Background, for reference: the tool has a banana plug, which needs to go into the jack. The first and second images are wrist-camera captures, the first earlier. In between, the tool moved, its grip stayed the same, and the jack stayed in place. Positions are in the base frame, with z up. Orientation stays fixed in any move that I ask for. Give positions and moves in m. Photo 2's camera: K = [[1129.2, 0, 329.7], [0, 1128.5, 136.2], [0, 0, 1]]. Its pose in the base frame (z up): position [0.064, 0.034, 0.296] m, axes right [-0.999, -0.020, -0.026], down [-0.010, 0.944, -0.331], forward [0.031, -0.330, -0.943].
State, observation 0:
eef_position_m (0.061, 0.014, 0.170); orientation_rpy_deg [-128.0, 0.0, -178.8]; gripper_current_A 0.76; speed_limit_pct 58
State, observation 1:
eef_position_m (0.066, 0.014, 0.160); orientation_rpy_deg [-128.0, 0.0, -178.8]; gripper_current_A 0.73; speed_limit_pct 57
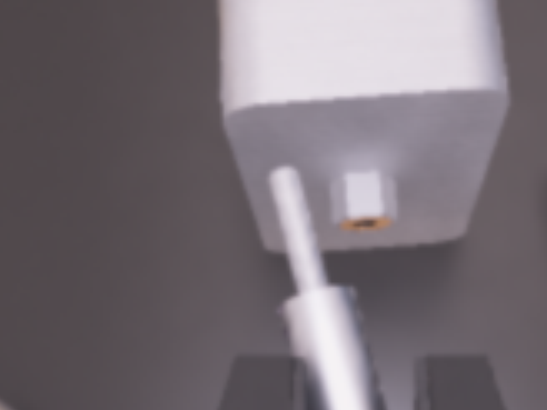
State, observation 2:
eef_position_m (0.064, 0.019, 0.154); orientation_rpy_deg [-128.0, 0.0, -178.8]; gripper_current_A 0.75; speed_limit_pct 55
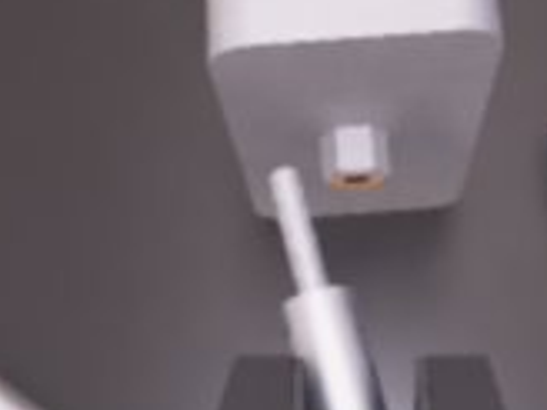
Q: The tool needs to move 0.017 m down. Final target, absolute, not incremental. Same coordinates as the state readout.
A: (0.064, 0.019, 0.137)
